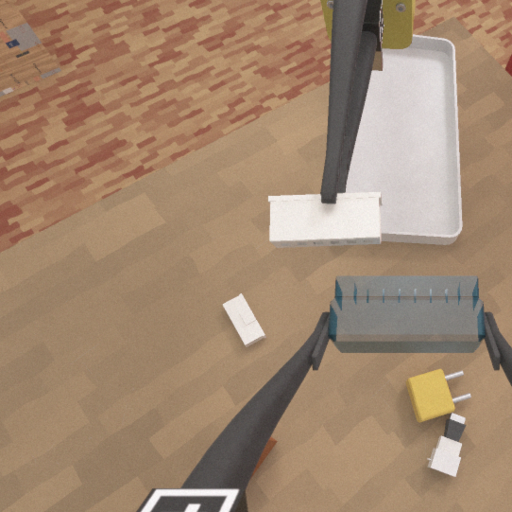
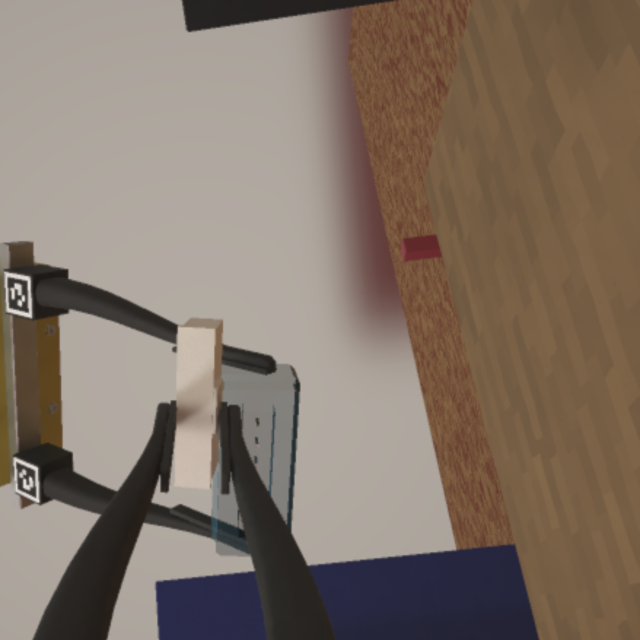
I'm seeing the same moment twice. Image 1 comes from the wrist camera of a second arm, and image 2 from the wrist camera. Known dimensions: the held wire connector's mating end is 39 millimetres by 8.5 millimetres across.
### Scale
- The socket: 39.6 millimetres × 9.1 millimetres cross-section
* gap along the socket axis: 11 mm
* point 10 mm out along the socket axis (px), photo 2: (258, 491)
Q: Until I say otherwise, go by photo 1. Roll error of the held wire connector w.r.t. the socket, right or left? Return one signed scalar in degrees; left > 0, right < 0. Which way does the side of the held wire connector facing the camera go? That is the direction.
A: 0
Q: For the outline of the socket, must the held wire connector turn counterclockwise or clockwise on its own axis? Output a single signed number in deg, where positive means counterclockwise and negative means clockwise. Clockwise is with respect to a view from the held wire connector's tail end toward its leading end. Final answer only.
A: 0
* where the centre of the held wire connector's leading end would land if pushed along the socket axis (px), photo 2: (205, 378)
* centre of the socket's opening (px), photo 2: (256, 476)
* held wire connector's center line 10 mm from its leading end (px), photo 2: (198, 401)
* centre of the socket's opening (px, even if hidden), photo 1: (407, 285)
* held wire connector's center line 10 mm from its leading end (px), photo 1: (326, 216)
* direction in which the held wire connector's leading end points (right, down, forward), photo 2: [0.16, -0.23, 0.96]
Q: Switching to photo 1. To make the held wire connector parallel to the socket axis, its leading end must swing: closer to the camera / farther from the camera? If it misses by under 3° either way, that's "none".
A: closer
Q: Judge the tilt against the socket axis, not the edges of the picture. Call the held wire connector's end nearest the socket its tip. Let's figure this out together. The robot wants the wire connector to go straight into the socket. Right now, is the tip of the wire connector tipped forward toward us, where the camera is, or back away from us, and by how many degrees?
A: Back away from us, 8 degrees.
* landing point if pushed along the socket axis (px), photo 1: (324, 271)
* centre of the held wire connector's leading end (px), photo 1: (326, 243)
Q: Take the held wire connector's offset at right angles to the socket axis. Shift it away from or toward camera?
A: Away
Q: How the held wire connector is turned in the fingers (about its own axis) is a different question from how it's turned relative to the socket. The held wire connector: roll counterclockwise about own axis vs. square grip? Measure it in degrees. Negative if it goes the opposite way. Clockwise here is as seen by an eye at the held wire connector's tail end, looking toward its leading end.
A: 0
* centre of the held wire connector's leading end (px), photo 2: (204, 391)
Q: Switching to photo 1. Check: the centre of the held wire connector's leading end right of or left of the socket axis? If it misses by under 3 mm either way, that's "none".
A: left
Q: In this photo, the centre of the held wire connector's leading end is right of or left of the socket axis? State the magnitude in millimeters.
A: 30 mm left
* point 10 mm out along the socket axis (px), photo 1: (407, 261)
